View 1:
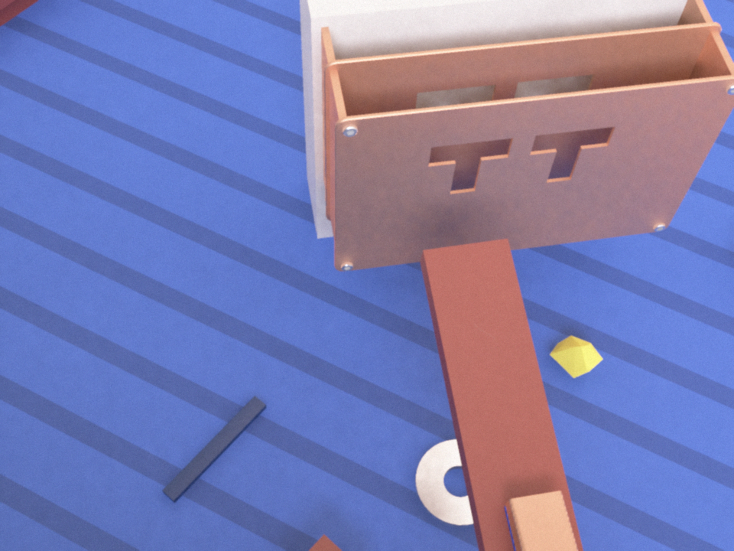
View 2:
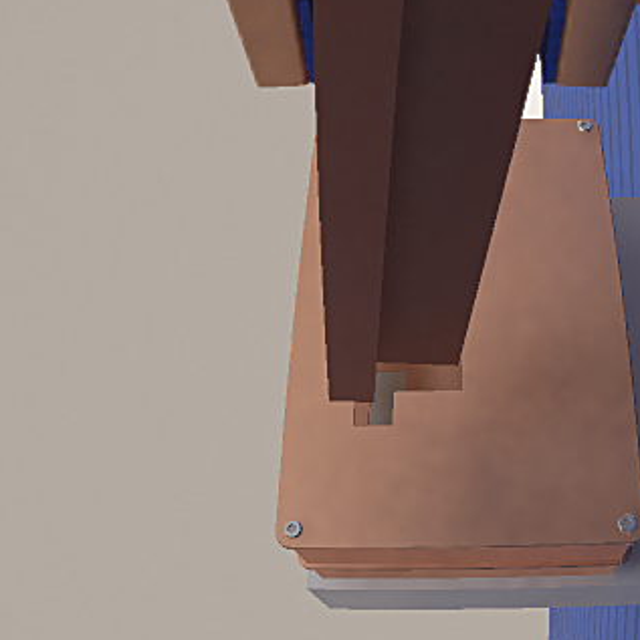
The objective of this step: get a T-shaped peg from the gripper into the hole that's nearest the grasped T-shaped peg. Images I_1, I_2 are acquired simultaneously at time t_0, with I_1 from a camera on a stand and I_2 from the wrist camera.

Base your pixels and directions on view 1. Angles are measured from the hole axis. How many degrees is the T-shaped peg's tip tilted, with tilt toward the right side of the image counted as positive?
2°
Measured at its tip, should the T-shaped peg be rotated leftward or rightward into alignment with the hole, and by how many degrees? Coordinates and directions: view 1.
Leftward, 2°
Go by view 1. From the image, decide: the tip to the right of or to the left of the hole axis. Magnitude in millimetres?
left, 12.2 mm
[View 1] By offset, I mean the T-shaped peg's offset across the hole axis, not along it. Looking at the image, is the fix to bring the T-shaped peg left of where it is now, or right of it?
The fix is to bring it right.
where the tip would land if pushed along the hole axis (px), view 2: (411, 412)
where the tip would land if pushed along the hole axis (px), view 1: (437, 174)
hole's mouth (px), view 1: (467, 168)
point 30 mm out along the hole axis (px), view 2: (396, 327)
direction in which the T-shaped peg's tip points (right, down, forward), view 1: [-0.17, -0.92, 0.35]
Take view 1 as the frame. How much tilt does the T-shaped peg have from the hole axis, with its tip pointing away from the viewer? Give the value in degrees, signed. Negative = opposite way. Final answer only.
-9
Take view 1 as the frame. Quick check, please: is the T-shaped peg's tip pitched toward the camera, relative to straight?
Yes
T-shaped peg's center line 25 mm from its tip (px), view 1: (473, 322)
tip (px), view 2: (395, 346)
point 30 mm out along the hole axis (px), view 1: (484, 229)
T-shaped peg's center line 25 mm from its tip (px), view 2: (400, 293)
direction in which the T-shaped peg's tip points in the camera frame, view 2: [-0.09, 0.40, 0.91]
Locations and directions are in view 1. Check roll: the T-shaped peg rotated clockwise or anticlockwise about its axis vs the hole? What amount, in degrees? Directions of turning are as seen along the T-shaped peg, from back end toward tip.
0°
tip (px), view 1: (459, 260)
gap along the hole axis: 41.7 mm
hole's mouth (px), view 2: (408, 375)
